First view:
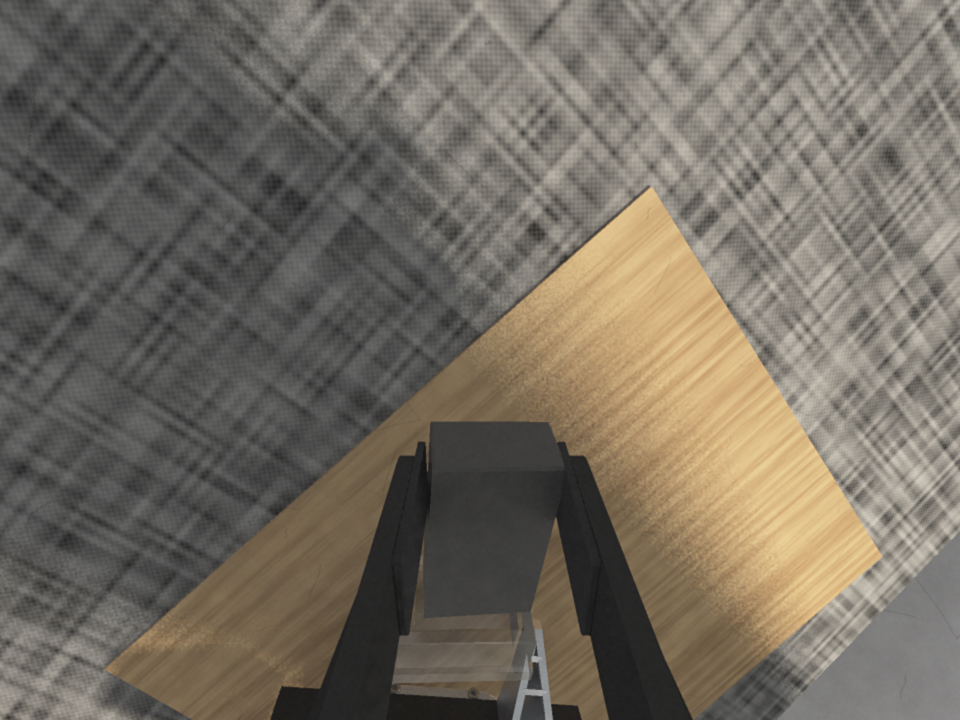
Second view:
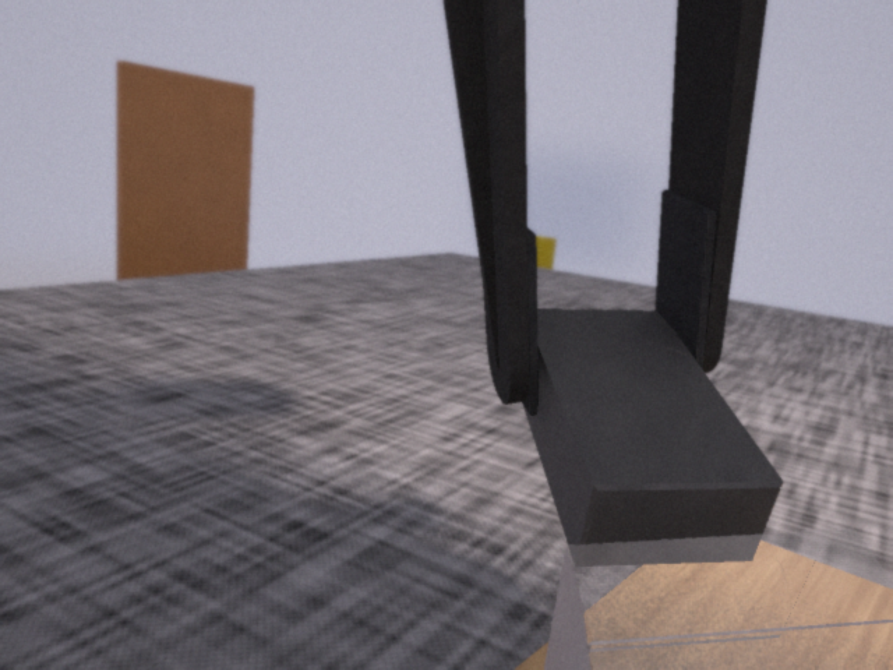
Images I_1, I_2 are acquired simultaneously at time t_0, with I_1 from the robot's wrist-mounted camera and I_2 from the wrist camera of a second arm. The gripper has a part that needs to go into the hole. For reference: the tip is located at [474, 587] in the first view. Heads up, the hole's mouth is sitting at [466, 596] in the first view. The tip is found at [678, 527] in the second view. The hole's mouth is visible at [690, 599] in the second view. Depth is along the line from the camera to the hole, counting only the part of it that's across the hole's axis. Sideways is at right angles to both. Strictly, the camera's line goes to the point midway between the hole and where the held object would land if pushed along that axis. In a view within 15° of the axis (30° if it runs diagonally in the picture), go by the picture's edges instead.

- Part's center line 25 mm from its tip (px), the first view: [482, 534]
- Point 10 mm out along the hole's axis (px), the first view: [468, 579]
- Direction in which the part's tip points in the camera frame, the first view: [-0.10, 0.86, 0.50]
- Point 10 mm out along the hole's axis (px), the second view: [668, 547]
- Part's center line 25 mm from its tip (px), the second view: [631, 433]
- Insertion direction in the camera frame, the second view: [0.10, 0.56, -0.82]
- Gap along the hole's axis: 11.2 mm
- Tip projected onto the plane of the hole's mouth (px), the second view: [705, 584]
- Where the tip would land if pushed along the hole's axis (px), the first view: [471, 606]

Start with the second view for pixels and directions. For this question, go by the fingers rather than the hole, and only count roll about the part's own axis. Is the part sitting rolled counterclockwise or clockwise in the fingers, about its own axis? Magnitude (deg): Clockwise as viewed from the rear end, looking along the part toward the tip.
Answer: 6.7° counterclockwise

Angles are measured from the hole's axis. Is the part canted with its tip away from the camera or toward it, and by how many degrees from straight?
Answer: Tip toward the camera, 2.9°

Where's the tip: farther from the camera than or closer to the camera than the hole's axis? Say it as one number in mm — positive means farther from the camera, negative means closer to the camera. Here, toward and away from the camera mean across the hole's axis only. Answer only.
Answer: -2.3

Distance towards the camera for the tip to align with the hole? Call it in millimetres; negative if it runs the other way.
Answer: -2.3

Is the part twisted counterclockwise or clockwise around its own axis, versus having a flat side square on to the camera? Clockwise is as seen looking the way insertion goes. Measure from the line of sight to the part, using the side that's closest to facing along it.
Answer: Counterclockwise

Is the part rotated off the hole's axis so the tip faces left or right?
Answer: Right

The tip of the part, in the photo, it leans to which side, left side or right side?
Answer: right

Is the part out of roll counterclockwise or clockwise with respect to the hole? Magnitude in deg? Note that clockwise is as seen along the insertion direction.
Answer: 2.8° counterclockwise

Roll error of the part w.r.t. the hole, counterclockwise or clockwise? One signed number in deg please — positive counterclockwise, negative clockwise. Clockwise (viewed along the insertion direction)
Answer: 2.8

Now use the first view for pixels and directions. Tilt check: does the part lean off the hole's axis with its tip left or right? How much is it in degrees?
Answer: 1.0° right

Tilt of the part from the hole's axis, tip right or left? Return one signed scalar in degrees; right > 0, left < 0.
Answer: 1.0
